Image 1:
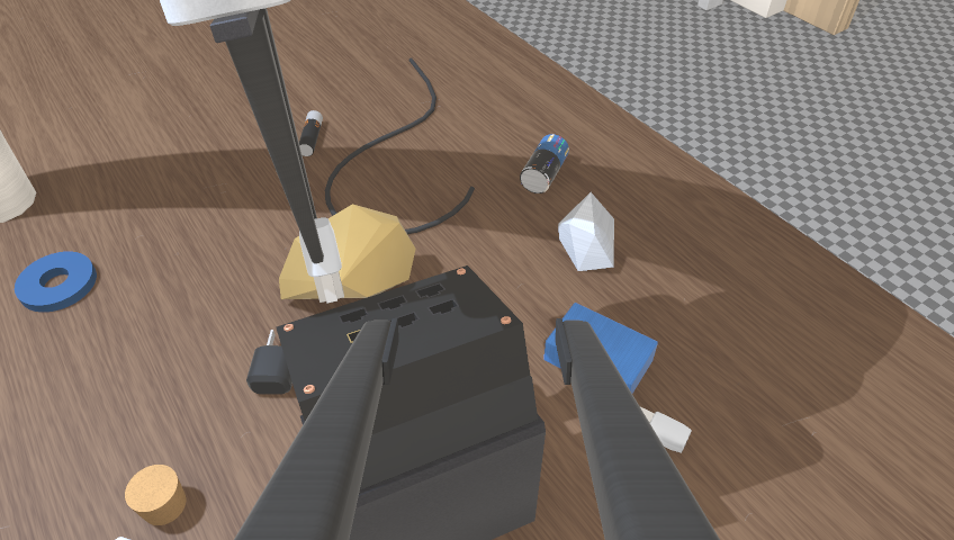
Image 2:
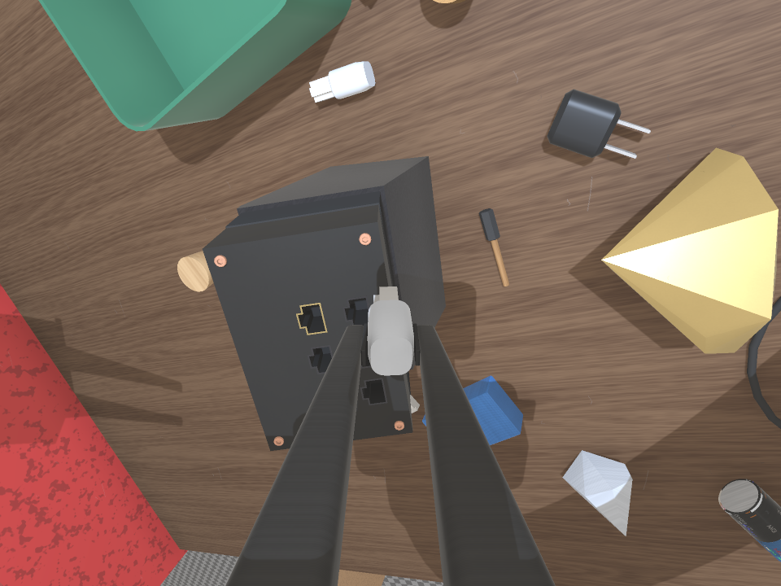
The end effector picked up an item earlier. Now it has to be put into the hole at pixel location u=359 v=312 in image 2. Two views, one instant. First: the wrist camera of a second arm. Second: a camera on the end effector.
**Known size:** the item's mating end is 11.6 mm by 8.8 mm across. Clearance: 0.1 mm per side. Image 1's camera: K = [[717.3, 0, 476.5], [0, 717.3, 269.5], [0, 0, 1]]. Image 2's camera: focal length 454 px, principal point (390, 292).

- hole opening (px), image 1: (353, 315)
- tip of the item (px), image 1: (331, 297)
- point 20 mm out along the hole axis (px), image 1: (343, 278)
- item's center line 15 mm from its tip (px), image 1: (325, 269)
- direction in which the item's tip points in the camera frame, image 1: [0.13, 0.89, 0.44]
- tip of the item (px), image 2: (388, 300)
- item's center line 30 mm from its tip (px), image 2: (390, 342)
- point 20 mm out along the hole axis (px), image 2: (357, 337)
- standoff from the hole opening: 6.3 mm
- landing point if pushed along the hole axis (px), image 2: (388, 293)
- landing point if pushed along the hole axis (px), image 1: (335, 308)

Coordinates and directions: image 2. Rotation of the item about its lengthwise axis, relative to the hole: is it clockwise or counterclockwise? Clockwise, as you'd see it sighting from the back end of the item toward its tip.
clockwise

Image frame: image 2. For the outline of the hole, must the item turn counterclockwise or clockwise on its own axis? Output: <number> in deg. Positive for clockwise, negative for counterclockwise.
-9

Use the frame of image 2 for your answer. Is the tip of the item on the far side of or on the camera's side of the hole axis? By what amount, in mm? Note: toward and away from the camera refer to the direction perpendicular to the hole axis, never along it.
camera's side, 8.8 mm

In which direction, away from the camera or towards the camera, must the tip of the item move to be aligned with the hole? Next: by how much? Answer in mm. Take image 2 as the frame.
away, 8.8 mm

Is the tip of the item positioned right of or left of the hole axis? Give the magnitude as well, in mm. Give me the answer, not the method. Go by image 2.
right, 10.7 mm

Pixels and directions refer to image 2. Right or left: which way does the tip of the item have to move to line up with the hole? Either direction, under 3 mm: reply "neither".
left

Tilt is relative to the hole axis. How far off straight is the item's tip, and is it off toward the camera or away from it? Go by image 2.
2°, toward the camera

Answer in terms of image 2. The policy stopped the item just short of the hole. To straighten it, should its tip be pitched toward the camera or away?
Its tip should be pitched away from the camera.

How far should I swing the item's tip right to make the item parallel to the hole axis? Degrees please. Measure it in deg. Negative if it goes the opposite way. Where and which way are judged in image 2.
1

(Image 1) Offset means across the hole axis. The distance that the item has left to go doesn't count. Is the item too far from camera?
Yes

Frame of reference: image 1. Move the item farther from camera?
No
